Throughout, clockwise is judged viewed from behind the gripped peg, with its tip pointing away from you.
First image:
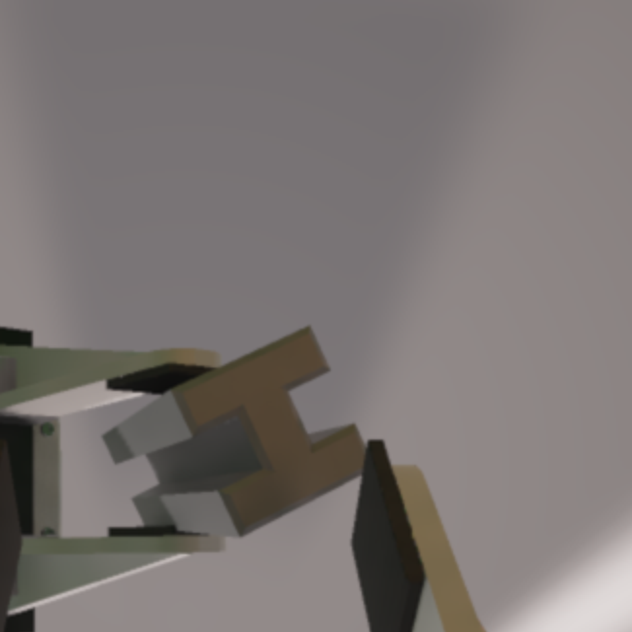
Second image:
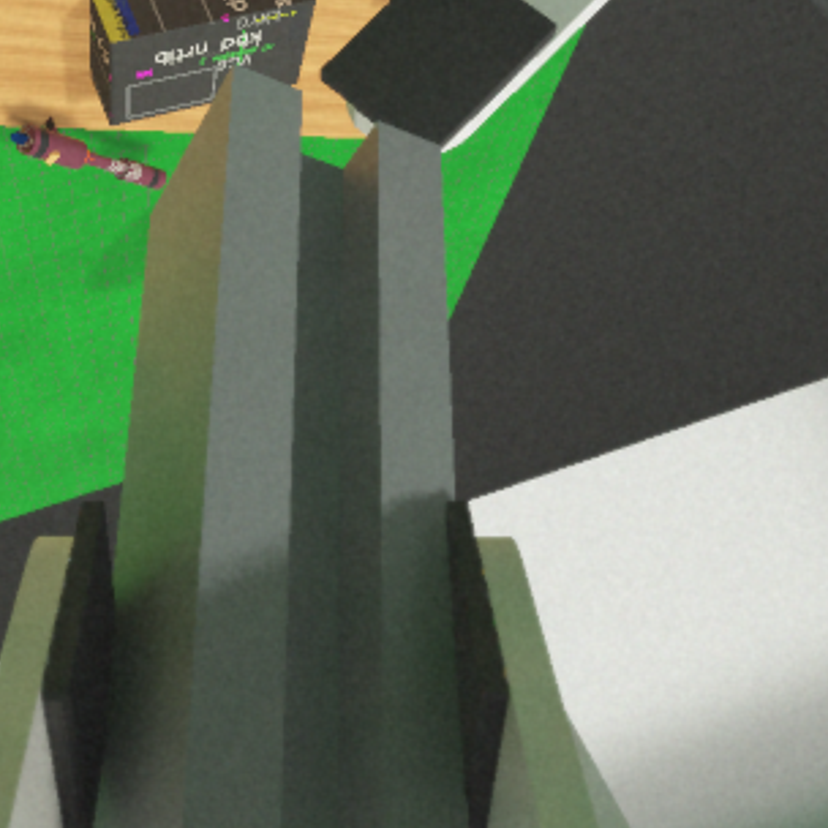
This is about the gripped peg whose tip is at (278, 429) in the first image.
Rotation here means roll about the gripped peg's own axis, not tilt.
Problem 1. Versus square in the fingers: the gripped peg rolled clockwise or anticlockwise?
Clockwise
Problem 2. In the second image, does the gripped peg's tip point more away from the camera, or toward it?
Away
